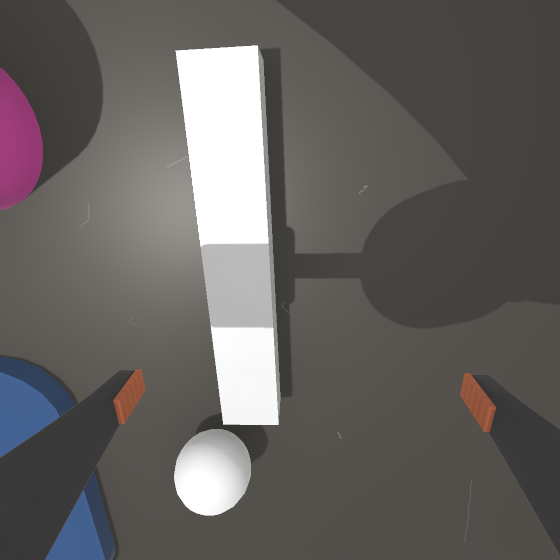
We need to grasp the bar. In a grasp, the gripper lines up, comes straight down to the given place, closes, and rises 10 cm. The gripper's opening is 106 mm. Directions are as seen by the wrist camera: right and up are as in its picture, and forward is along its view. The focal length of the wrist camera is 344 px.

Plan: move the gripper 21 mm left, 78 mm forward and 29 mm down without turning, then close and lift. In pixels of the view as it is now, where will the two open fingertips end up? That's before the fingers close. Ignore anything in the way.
[160, 391] and [348, 394]

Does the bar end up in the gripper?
Yes.

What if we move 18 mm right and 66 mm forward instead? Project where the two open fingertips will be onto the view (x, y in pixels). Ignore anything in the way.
[226, 343] and [429, 345]

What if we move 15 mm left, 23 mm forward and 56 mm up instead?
[130, 226] and [392, 223]
